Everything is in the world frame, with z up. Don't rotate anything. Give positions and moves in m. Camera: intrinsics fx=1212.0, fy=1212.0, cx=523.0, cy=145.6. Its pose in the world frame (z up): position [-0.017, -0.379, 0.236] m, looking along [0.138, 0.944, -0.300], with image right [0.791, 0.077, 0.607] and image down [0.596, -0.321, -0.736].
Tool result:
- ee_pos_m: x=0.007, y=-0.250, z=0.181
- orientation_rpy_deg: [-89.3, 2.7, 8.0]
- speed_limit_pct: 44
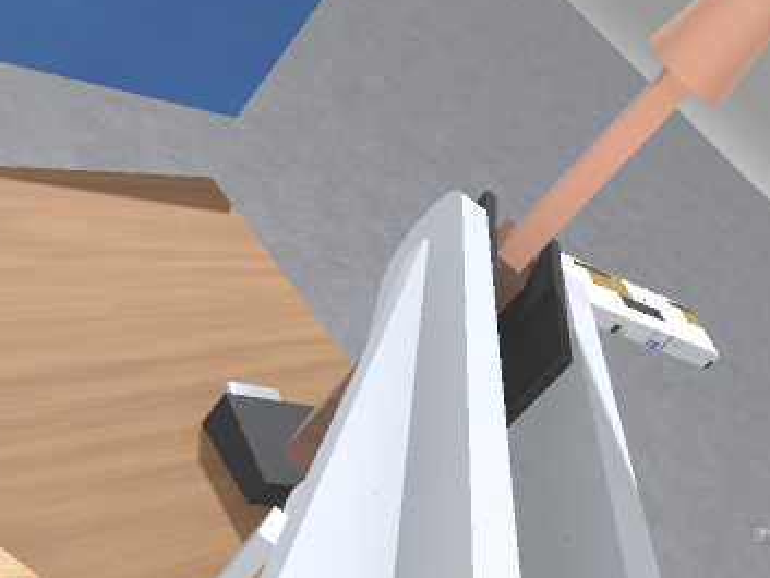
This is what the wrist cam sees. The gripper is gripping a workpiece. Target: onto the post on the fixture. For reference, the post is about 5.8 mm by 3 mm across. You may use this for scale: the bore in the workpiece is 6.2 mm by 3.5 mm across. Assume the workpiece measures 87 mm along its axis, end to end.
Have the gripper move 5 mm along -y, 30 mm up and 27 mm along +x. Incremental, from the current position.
x=0.027, y=-0.005, z=0.030
